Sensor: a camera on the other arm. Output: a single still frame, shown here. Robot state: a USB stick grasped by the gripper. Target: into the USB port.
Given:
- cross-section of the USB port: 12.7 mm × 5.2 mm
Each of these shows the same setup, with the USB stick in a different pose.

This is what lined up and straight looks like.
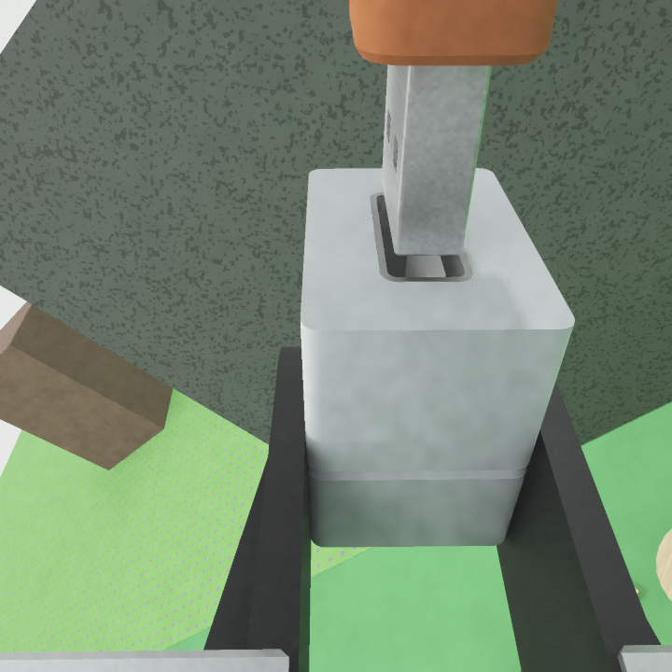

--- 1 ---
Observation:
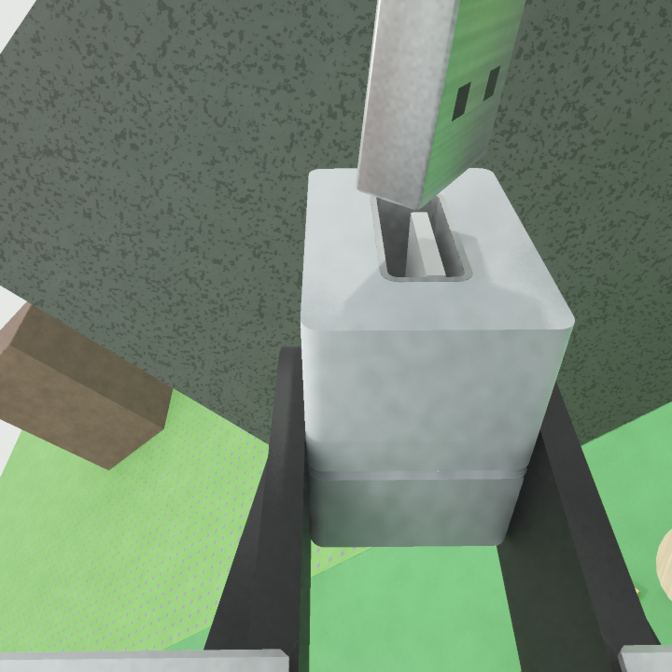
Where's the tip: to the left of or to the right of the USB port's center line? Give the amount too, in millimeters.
Right, 0.2 mm

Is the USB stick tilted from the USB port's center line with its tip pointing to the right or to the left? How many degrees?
Left, 5.1°

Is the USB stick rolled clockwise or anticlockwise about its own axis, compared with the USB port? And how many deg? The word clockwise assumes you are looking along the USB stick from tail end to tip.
Clockwise, 31.8°
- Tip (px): [425, 172]
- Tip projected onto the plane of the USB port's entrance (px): [418, 241]
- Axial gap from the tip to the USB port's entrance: 5.3 mm

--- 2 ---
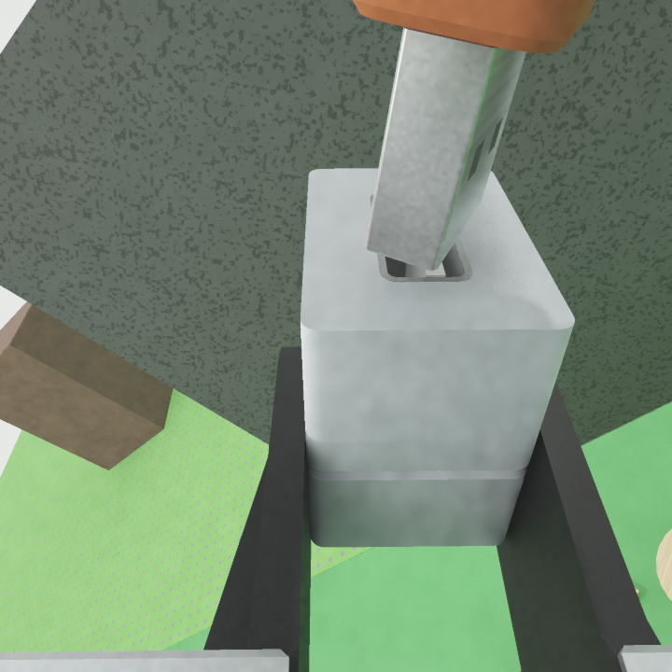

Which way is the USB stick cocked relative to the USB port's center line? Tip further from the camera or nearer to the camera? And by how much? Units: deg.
Nearer, 2.2°

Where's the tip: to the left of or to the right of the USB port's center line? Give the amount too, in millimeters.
Right, 0.8 mm

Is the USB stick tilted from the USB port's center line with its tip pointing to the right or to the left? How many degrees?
Left, 6.9°

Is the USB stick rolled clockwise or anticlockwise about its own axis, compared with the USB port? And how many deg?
Clockwise, 25.1°
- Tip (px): [428, 224]
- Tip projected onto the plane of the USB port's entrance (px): [423, 265]
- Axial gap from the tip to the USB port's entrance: 3.2 mm

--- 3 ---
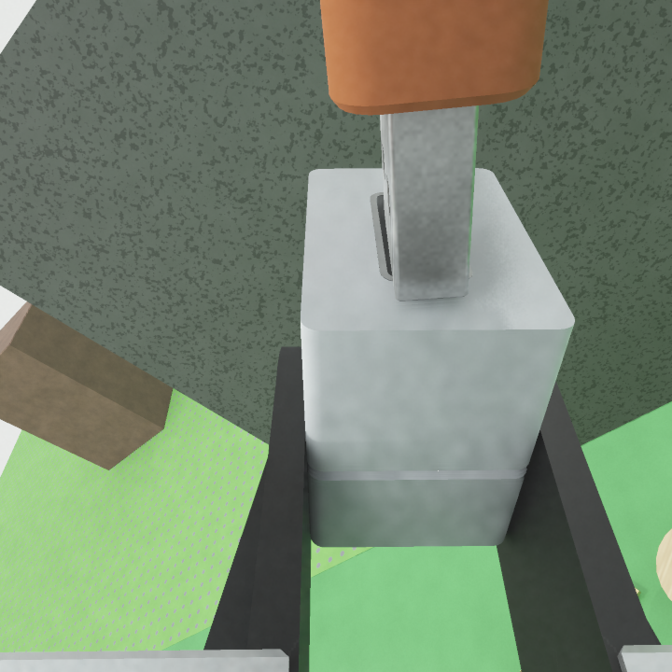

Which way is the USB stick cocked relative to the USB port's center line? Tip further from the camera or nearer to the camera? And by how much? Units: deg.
Further, 1.3°

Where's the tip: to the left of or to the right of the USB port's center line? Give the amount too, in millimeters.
Right, 0.5 mm

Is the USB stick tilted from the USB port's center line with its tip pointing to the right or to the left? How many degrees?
Right, 5.4°

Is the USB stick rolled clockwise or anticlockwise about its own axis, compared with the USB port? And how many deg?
Clockwise, 1.1°
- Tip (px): [421, 251]
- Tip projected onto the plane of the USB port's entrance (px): [421, 256]
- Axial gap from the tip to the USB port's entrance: 0.4 mm

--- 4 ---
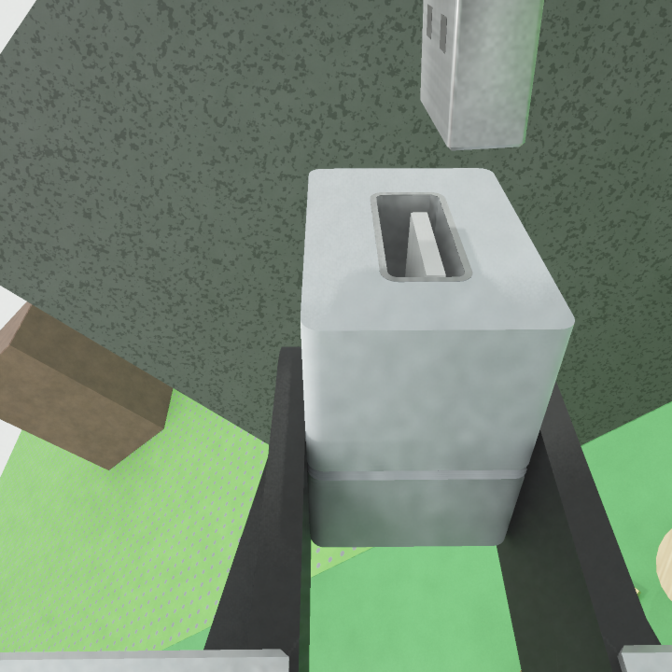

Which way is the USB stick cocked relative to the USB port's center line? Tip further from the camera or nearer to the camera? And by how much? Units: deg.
Nearer, 2.8°

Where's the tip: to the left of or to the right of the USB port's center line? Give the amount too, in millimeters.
Right, 2.6 mm

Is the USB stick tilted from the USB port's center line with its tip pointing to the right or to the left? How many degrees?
Right, 3.6°

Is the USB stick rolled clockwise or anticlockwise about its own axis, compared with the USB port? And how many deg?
Anticlockwise, 0.3°
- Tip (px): [465, 122]
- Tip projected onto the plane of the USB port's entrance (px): [450, 232]
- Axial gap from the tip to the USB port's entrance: 8.2 mm

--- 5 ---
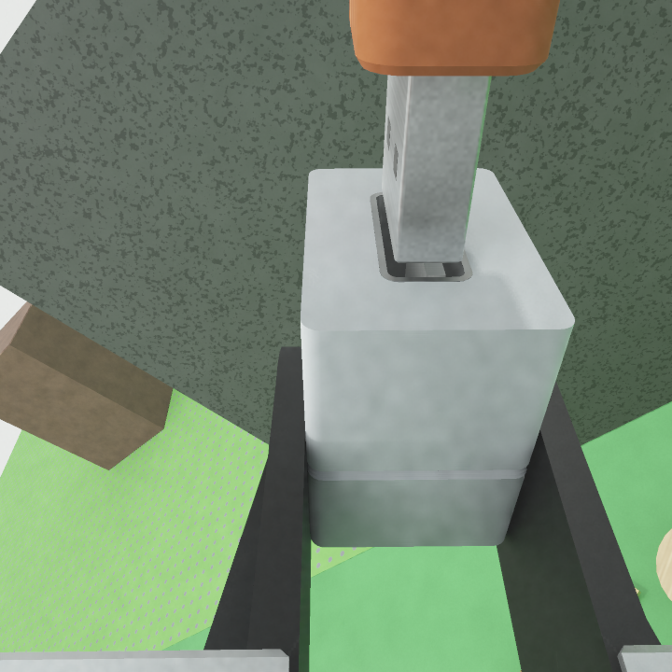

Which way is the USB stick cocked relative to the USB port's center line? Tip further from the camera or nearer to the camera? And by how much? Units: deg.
0.0°

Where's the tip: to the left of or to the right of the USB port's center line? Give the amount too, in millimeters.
0.0 mm

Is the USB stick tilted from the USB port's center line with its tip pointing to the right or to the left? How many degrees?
0.0°

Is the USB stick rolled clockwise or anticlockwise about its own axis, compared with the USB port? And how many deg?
0.0°
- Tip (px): [417, 222]
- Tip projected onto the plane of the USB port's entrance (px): [416, 233]
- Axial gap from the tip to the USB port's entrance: 0.9 mm

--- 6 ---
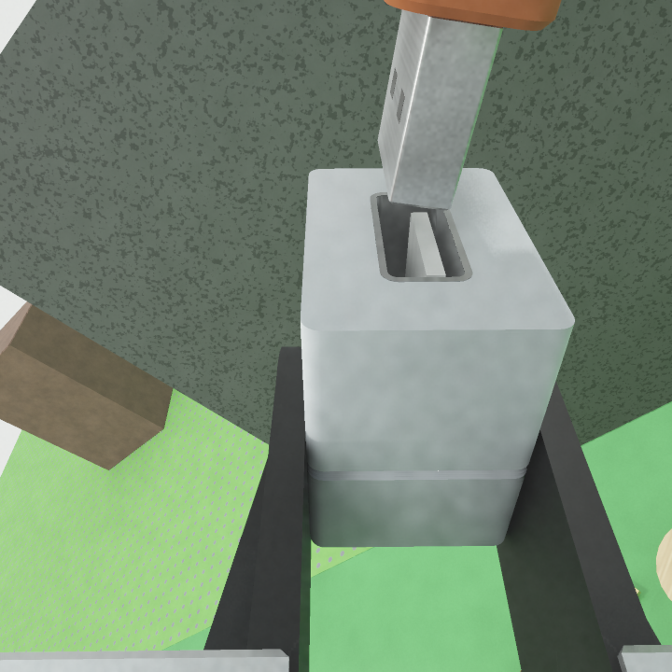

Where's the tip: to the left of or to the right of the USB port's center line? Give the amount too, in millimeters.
Left, 0.8 mm

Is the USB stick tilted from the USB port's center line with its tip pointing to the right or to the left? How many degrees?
Left, 7.9°

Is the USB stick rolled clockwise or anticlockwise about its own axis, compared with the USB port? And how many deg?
0.0°
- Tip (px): [410, 173]
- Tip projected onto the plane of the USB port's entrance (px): [407, 206]
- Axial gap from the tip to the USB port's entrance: 2.8 mm

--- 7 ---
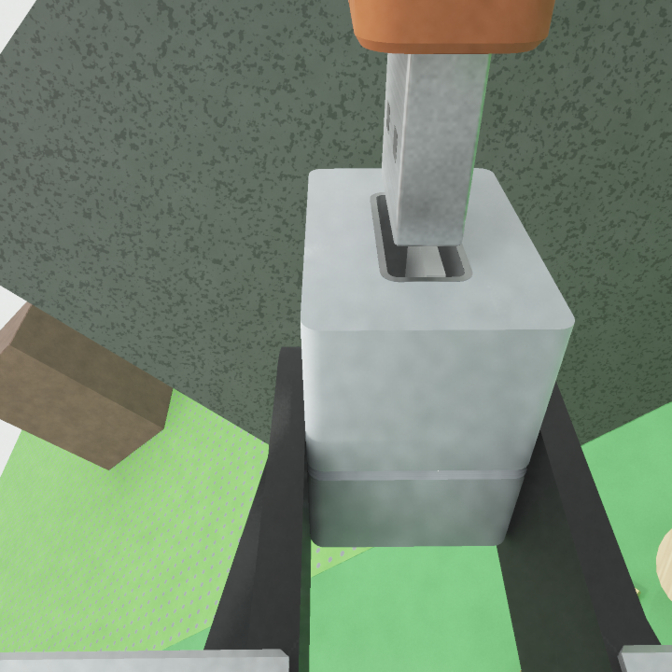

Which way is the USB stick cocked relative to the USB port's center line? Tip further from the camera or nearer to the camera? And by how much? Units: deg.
0.0°

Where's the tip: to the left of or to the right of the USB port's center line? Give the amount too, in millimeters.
Left, 0.1 mm

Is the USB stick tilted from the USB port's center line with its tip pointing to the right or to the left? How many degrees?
0.0°

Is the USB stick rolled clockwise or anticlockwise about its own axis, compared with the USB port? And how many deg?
0.0°
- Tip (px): [417, 207]
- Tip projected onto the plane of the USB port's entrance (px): [415, 229]
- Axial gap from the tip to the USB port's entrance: 1.8 mm
